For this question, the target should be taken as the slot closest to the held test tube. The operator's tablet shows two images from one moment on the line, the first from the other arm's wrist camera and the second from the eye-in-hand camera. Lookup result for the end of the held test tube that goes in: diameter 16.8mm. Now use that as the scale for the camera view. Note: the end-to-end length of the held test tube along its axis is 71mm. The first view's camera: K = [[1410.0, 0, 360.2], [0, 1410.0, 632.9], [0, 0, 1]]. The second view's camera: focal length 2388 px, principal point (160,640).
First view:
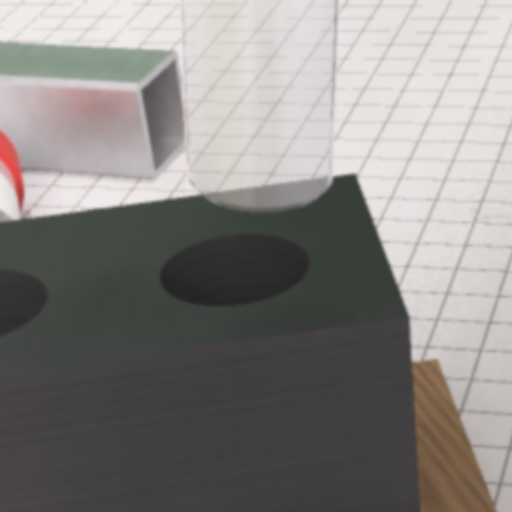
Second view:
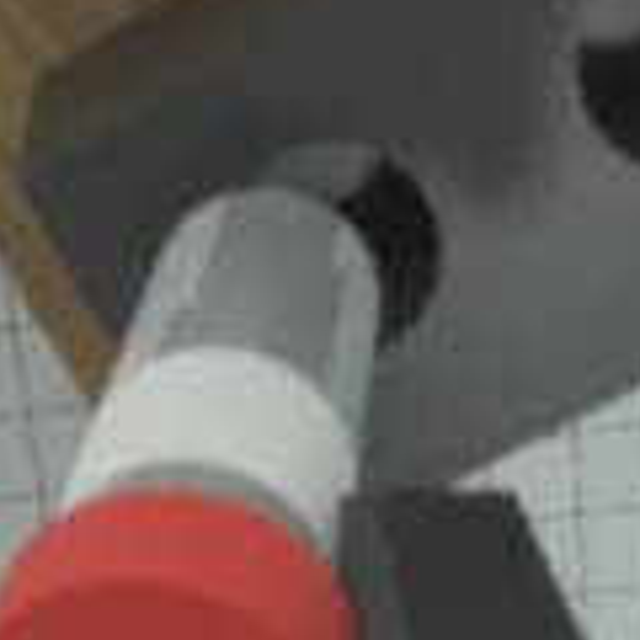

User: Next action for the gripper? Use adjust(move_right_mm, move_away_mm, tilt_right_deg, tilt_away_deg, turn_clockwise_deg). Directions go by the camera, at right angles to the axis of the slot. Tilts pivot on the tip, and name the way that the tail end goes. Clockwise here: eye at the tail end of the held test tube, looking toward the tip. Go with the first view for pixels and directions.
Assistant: adjust(-4.4, 3.1, -7, 3, 0)
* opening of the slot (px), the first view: (234,268)
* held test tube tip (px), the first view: (259,181)
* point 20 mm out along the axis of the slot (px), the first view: (211,107)
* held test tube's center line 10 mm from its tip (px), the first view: (259,95)
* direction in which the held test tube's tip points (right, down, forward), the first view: [-0.05, 0.72, 0.69]
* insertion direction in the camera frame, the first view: [0.07, 0.74, 0.67]
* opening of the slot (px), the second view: (327,257)
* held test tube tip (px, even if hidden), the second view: (266,295)
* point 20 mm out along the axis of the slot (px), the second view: (344,339)
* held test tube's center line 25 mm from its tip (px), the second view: (234,417)
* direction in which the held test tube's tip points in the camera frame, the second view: [0.12, -0.45, 0.88]
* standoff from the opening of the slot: 12 mm
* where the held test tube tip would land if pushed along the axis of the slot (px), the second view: (260,248)
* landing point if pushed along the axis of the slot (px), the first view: (271,276)
